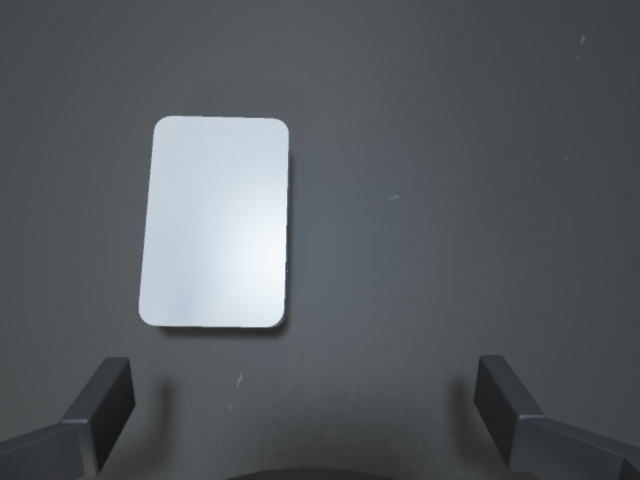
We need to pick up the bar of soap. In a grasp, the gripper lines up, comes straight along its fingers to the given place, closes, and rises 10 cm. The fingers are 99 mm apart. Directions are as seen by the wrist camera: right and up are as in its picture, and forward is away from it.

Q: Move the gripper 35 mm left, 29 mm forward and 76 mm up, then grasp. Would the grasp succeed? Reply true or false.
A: false

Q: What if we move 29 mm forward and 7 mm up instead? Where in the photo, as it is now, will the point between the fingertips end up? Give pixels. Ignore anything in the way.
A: (308, 335)

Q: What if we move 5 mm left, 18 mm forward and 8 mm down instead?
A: (294, 388)

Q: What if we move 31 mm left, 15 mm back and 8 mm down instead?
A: (183, 429)

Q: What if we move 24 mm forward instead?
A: (308, 359)

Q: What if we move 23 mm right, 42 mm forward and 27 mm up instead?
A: (369, 275)

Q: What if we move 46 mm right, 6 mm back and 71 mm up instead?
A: (471, 129)
